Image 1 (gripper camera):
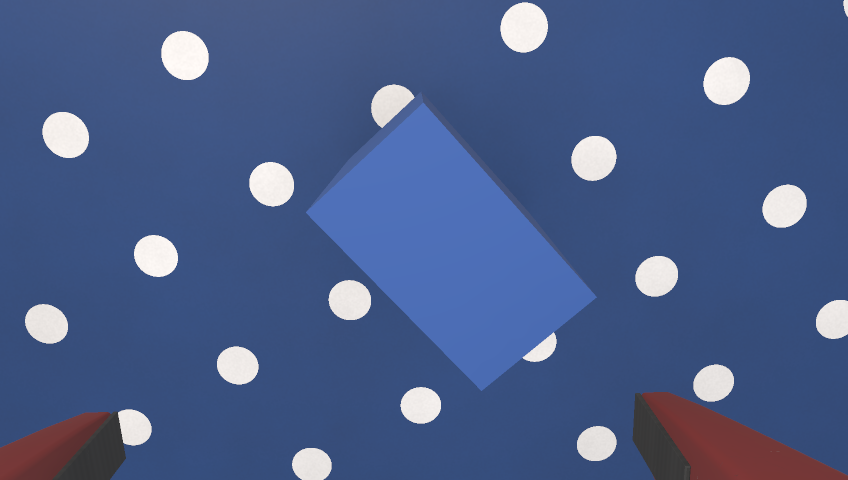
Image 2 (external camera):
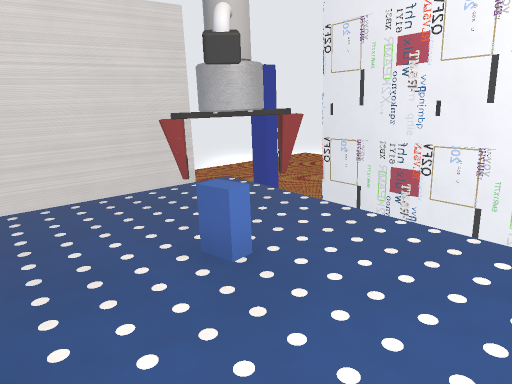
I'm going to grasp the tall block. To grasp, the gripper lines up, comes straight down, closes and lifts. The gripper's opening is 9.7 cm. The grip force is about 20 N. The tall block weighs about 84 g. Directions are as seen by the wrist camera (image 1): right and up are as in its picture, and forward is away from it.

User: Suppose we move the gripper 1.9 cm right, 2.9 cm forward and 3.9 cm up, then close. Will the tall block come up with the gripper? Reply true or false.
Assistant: true
